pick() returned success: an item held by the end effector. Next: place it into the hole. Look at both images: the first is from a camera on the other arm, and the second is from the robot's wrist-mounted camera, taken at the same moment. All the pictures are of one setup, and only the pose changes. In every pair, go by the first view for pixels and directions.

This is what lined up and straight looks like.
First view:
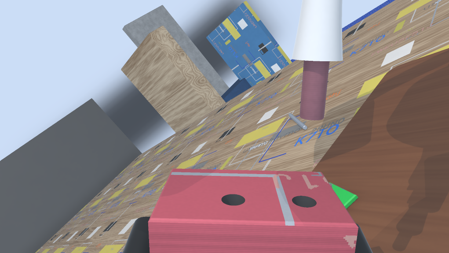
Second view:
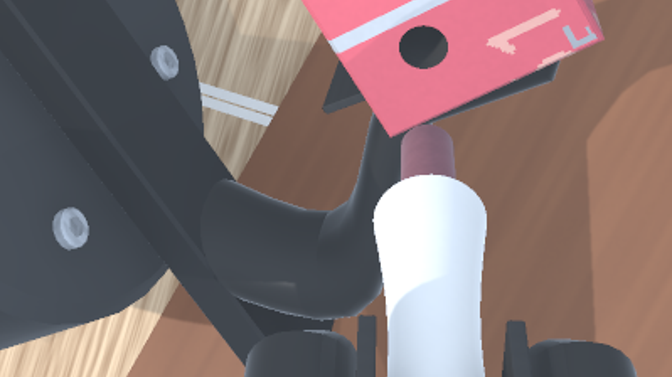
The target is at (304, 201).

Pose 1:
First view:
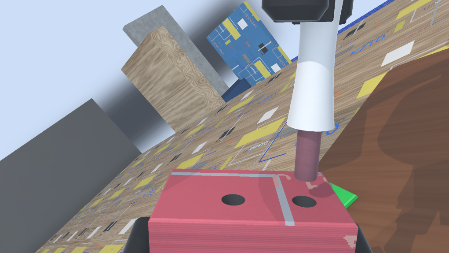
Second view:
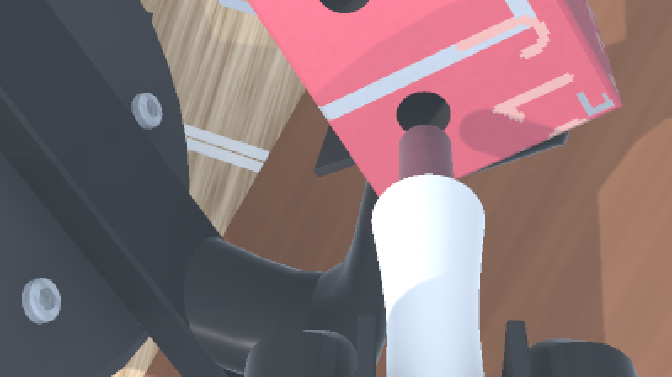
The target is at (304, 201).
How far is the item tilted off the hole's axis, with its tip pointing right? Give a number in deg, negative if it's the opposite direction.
0
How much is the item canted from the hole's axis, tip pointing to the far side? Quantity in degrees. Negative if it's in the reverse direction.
0
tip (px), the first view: (305, 177)
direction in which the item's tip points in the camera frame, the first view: [-0.02, 0.97, 0.26]
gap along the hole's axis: 6 mm

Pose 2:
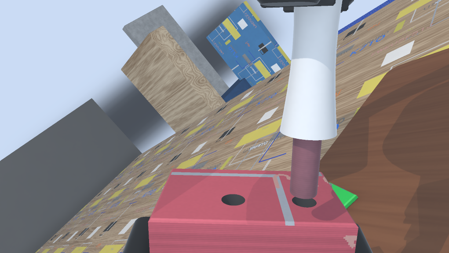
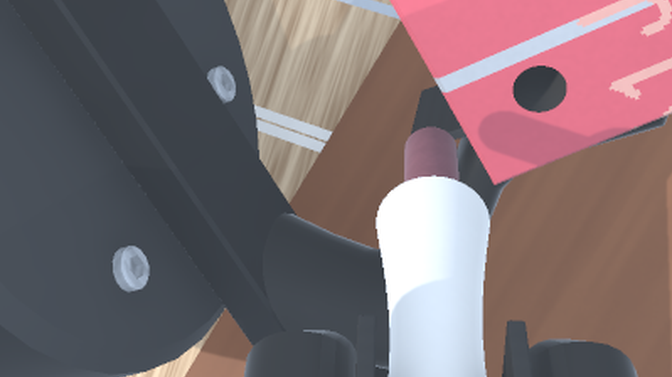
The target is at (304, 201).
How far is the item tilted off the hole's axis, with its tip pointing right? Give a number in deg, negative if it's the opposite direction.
1
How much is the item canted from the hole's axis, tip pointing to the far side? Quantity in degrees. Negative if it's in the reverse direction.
0
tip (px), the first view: (303, 192)
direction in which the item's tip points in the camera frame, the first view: [0.00, 0.96, 0.27]
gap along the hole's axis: 7 mm

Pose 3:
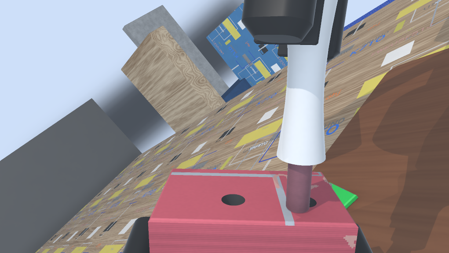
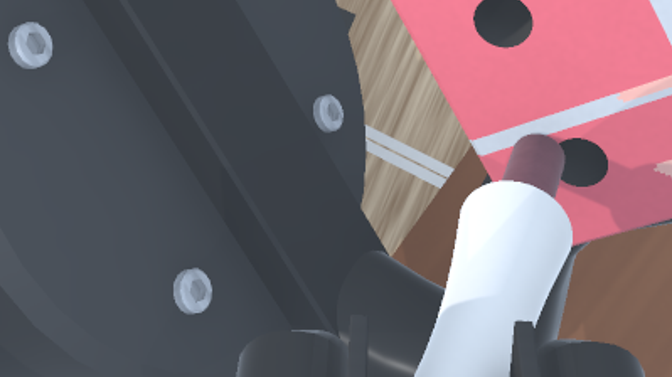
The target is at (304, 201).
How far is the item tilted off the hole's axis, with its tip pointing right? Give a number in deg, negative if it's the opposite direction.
1
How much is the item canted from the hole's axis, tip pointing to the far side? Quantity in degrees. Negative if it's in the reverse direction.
2
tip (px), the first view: (297, 207)
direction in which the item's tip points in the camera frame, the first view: [0.01, 0.96, 0.29]
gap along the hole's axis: 0 mm
